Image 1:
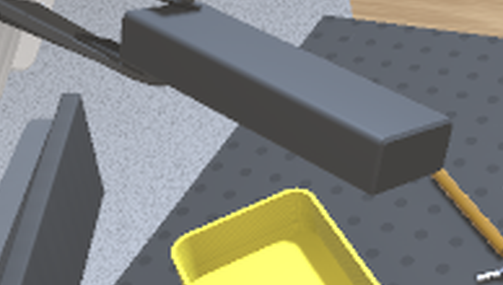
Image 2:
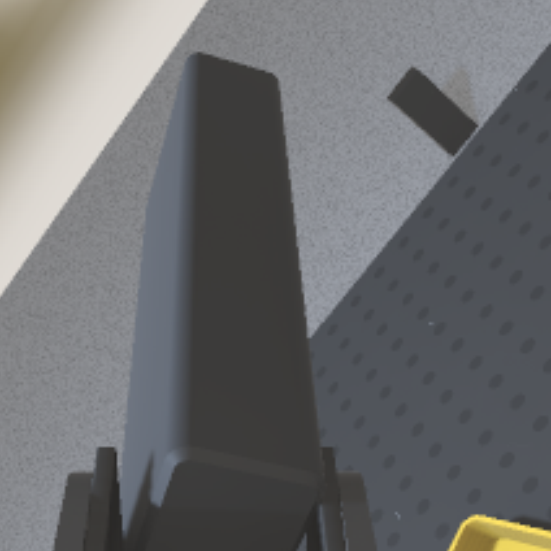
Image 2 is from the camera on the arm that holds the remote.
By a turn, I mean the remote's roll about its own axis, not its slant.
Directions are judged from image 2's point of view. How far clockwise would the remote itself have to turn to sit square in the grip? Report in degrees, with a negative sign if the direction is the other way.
-16.0
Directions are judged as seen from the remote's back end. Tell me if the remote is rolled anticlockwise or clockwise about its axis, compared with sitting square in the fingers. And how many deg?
clockwise, 16.0 deg
